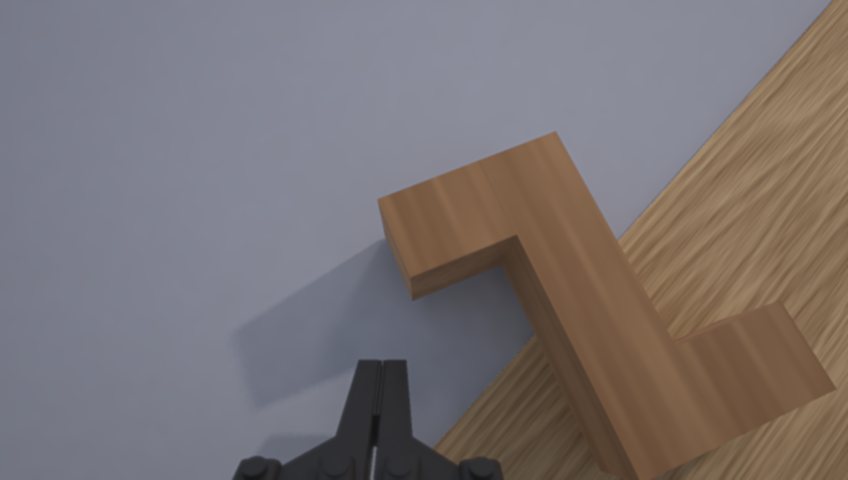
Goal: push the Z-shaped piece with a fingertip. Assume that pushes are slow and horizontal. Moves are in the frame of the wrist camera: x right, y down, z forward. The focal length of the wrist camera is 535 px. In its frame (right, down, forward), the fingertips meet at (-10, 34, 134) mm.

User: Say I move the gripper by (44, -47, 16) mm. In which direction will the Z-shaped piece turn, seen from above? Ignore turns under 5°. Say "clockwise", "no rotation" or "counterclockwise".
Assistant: clockwise

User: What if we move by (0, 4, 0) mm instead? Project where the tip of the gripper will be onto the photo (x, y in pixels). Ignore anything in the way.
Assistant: (383, 390)
